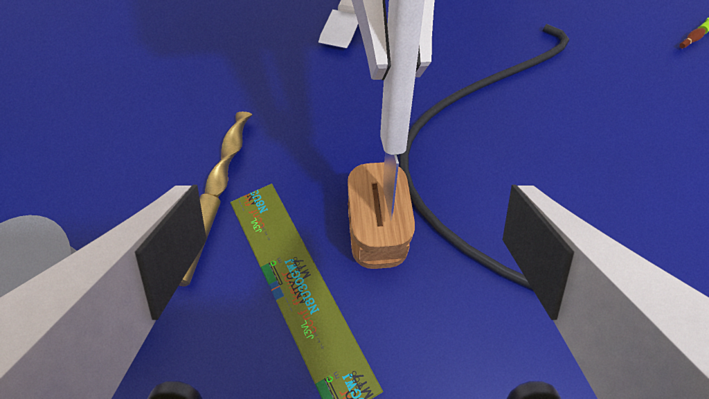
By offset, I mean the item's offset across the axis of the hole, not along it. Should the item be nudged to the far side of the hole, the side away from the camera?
Yes
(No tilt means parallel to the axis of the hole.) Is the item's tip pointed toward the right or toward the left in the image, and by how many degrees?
Toward the right, 2°
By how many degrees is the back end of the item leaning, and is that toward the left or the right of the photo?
2°, toward the left.
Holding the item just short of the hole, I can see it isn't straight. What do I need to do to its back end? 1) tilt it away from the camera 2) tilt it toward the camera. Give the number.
2
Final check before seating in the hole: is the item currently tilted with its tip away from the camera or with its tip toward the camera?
It is tilted with its tip 13° toward the camera.
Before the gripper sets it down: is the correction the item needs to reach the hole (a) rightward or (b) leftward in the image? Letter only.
b
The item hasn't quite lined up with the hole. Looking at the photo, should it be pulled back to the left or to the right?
It should be pulled back to the left.
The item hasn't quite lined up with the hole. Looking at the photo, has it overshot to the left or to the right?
It has overshot to the right.
